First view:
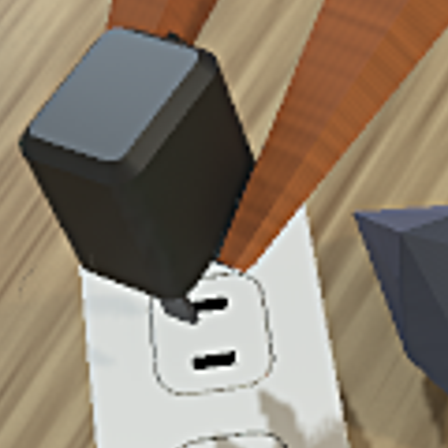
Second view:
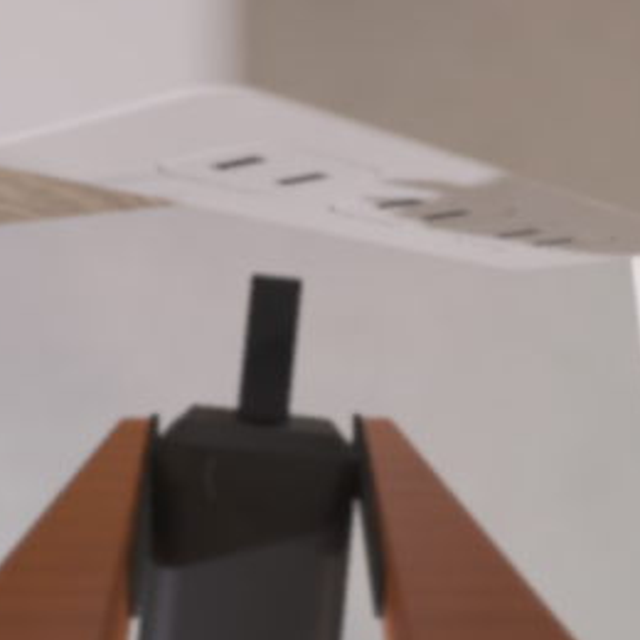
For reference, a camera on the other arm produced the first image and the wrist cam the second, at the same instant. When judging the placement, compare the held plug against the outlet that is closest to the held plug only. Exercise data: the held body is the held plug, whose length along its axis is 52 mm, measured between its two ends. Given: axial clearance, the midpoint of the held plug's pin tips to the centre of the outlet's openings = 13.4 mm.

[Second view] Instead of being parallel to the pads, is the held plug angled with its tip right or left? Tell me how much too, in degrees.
right, 6°

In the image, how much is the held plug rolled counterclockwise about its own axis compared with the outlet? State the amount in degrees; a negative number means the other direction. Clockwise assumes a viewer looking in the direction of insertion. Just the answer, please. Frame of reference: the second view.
-40

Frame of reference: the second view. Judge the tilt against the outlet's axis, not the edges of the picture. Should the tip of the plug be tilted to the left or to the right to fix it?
The tip should be tilted to the left.

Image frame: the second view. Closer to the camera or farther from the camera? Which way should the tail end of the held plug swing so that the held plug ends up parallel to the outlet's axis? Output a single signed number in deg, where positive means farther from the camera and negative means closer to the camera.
-6

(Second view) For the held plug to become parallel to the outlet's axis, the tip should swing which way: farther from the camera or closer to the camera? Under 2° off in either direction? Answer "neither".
farther
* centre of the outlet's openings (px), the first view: [210, 332]
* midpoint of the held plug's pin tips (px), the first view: [202, 290]
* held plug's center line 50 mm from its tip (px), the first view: [117, 102]
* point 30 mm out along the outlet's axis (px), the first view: [192, 225]
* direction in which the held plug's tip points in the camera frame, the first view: [0.17, 0.44, 0.88]
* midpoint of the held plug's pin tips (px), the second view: [276, 277]
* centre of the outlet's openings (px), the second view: [270, 171]
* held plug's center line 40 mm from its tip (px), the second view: [242, 604]
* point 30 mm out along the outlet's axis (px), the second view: [275, 412]
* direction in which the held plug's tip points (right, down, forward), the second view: [0.11, -0.99, 0.09]
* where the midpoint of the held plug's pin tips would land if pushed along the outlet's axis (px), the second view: [274, 172]
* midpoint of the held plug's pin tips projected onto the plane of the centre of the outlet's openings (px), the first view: [210, 336]

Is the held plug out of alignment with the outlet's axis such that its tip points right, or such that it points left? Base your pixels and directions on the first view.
right
